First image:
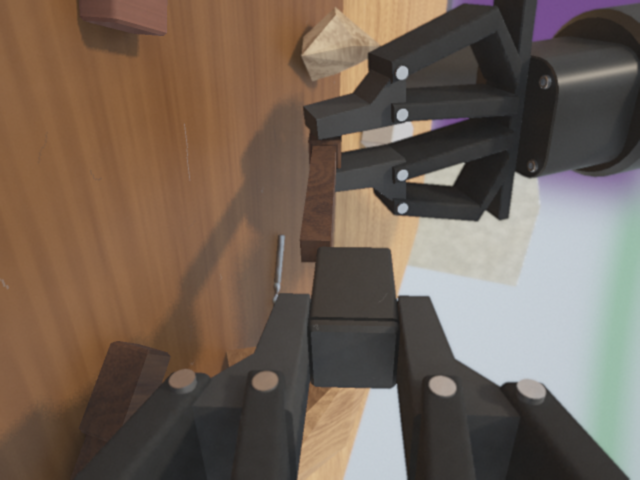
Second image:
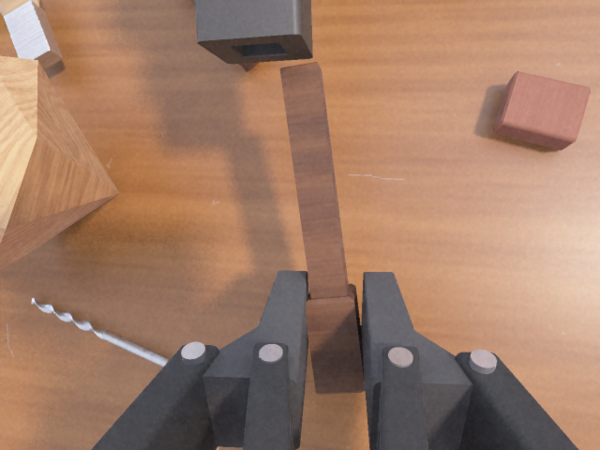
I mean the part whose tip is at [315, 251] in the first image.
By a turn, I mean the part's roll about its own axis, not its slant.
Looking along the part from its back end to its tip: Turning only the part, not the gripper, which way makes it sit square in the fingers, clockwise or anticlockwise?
clockwise
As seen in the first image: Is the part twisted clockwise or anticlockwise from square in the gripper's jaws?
clockwise
